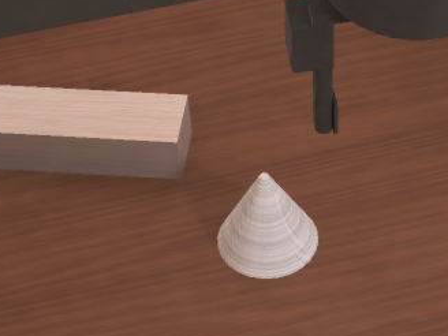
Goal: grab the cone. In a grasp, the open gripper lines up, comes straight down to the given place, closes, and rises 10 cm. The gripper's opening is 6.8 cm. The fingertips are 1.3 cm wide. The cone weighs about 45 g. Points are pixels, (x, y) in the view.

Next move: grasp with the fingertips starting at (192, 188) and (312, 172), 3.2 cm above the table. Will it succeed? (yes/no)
no
